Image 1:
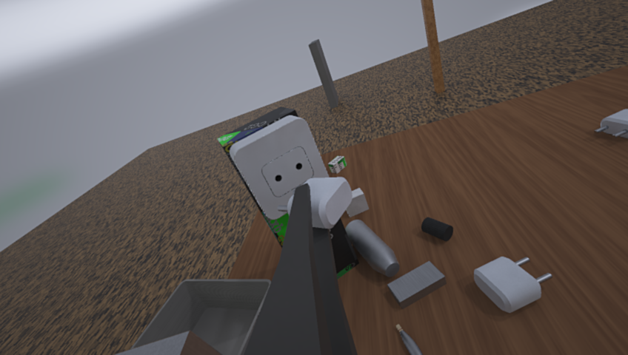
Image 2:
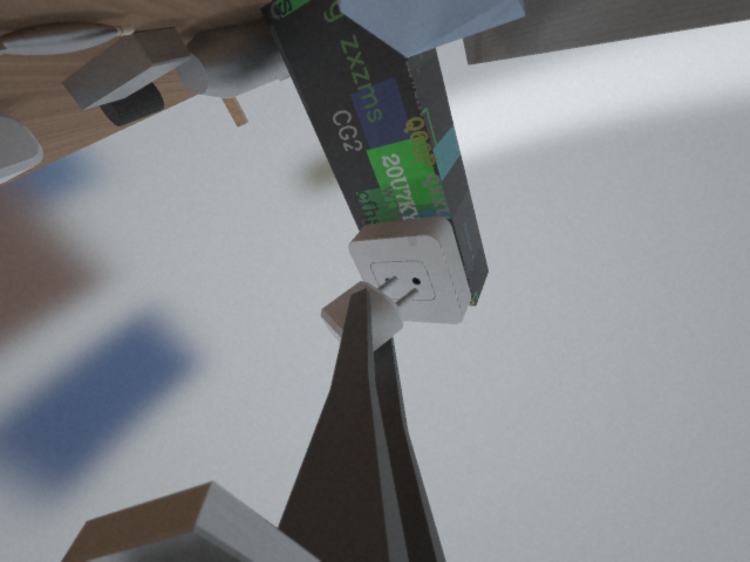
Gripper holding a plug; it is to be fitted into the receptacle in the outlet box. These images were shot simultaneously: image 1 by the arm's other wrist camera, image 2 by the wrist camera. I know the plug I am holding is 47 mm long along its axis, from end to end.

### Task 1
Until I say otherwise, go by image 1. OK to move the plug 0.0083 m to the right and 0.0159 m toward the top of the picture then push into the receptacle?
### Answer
Not yet. Swing the plug's tail end 27 degrees to the left and 13 degrees toward the bottom of the picture, pivoting on its leading end. Twist it 2 degrees anticlockwise, as seen from its tail end. Then make that move, and slide it straight in.

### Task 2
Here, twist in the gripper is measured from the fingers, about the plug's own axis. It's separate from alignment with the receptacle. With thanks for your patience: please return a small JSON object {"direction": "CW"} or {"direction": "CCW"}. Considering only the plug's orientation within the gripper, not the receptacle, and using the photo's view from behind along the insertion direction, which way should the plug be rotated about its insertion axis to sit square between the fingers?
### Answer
{"direction": "CCW"}

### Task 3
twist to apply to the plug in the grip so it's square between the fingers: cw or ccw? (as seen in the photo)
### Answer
ccw
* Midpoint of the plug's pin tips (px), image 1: (286, 200)
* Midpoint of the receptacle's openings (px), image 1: (288, 172)
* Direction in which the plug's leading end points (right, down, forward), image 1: [-0.78, 0.03, 0.63]
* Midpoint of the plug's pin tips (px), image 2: (406, 284)
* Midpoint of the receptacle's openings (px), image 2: (402, 281)
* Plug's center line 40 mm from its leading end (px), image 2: (347, 328)
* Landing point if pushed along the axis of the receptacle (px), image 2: (417, 265)
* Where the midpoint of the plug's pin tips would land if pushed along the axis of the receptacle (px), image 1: (279, 192)

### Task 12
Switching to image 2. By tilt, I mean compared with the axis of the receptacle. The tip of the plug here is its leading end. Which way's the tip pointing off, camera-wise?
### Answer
Toward the camera.
